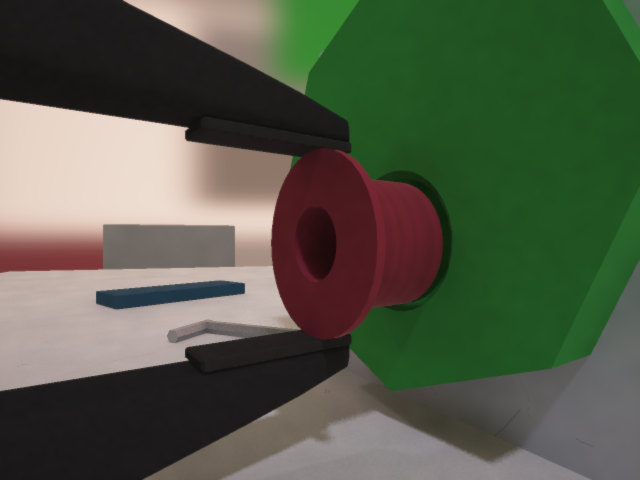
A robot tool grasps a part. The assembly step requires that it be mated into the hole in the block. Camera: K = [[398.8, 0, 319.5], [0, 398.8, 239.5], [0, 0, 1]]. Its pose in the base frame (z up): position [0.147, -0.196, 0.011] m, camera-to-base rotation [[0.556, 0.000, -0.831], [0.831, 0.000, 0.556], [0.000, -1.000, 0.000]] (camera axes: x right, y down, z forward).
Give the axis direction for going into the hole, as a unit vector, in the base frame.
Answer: [0.00, 1.00, 0.00]
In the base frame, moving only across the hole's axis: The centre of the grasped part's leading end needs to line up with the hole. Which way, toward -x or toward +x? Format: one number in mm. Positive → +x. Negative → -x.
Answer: -1.5
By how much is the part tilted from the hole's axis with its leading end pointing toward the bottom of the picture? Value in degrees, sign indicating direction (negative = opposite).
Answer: 0
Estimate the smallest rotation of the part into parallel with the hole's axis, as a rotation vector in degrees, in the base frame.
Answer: [0, 0, 0]
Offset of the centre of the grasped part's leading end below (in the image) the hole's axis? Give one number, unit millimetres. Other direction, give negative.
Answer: +0.6
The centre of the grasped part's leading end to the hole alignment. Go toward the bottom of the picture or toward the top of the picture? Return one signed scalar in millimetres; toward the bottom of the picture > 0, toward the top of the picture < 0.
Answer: -0.6
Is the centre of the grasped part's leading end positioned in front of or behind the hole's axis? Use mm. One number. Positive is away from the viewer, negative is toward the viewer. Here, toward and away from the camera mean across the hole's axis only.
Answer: -1.5
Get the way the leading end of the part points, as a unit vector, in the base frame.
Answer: [0.00, 1.00, 0.00]
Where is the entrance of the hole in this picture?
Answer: [394, 240]
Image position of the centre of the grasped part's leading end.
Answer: [393, 243]
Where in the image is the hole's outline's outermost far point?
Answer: [355, 241]
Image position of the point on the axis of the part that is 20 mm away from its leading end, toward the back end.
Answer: [330, 243]
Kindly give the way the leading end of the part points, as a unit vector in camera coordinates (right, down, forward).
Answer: [0.83, 0.00, 0.56]
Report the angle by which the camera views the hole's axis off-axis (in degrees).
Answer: 46°
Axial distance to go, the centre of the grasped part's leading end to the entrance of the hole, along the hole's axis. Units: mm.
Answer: 1.7 mm
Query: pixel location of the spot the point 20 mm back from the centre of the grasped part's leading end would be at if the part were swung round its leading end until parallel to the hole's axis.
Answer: [329, 243]
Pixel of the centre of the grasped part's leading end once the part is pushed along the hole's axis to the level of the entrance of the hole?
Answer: [398, 243]
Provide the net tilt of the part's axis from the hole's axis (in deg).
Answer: 0°
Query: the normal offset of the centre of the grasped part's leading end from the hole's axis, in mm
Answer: 1.6 mm
